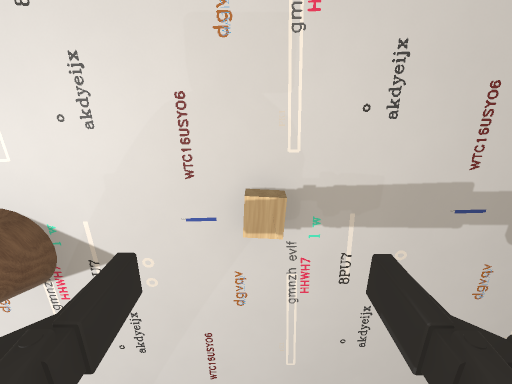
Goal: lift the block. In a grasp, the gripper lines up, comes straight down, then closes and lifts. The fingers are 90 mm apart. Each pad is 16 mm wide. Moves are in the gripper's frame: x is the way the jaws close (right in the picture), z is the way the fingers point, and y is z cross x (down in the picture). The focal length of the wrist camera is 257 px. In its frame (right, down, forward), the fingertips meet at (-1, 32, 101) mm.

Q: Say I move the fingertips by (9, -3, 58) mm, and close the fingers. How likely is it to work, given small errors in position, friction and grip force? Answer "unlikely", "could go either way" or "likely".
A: likely
